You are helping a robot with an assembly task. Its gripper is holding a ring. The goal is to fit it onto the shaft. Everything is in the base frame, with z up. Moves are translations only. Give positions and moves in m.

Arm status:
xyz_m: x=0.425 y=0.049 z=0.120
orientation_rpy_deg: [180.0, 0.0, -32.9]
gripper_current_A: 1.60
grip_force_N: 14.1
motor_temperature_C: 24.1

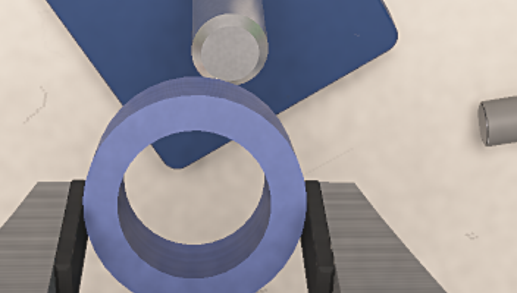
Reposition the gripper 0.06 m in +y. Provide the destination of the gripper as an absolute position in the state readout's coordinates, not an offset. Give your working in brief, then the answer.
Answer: Now at x=0.425 y=0.049 z=0.120
Move by x=0.000 y=0.060 z=0.000
x: 0.425 + 0.000 = 0.425
y: 0.049 + 0.060 = 0.109
z: 0.120 + 0.000 = 0.120
Answer: x=0.425 y=0.109 z=0.120
